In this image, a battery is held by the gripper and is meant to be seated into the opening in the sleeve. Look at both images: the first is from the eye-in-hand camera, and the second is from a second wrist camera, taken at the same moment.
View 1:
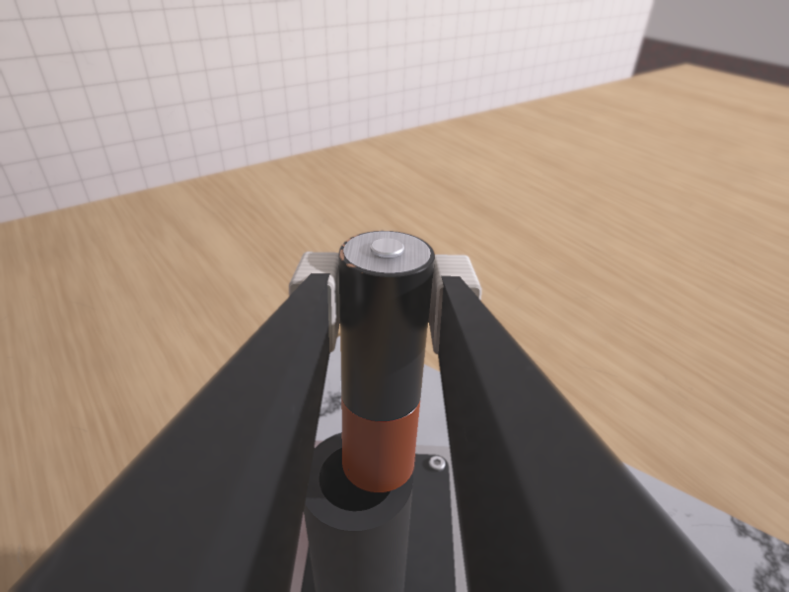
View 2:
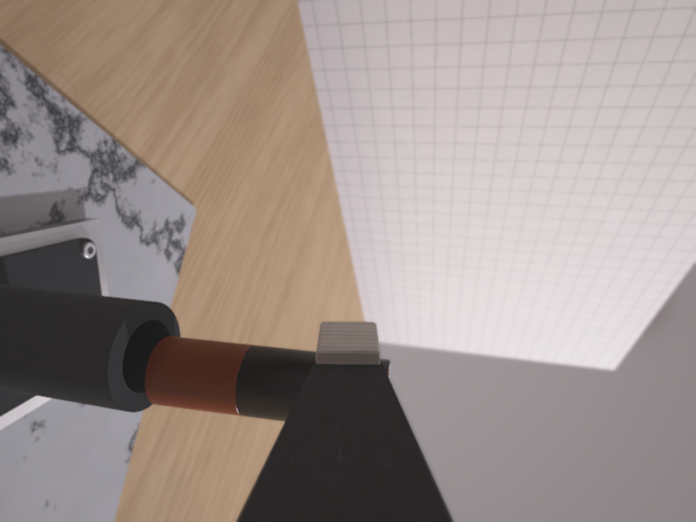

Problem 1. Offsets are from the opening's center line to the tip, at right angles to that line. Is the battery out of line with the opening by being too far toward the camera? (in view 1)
No

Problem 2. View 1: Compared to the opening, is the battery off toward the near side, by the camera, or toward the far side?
Toward the far side, 2.8 mm.

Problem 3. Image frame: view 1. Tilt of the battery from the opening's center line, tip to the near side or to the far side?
Near side

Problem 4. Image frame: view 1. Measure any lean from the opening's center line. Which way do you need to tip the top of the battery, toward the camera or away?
toward
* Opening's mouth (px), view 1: (356, 475)
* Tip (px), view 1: (378, 462)
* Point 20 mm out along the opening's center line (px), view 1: (355, 432)
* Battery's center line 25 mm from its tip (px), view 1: (380, 400)
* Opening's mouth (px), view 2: (148, 355)
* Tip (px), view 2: (163, 369)
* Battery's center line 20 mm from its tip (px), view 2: (224, 377)
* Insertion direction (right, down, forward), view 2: [-0.97, -0.08, 0.23]
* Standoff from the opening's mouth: 0.0024 m
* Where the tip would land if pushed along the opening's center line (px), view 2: (157, 368)
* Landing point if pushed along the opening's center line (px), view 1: (378, 467)
